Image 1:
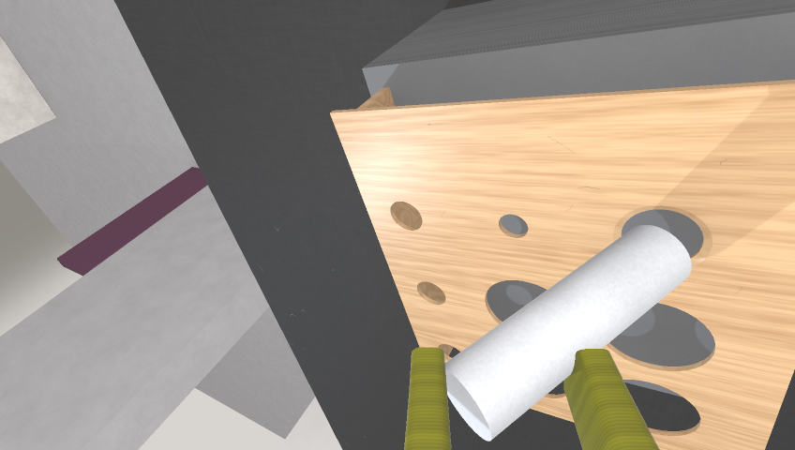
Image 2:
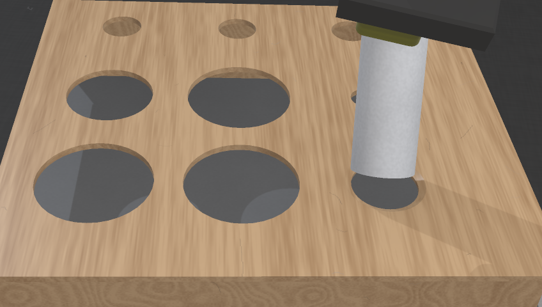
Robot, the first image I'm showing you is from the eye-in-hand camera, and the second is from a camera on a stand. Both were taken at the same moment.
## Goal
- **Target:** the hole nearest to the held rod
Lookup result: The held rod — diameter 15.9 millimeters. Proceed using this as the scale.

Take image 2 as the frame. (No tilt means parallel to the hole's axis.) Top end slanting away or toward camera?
away

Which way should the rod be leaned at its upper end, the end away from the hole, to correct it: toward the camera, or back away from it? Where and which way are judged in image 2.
Toward the camera

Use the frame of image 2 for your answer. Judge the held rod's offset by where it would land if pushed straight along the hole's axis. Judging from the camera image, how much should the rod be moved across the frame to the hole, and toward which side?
1.2 mm toward the right

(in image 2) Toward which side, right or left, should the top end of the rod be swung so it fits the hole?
right

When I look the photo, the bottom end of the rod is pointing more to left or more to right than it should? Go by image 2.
right
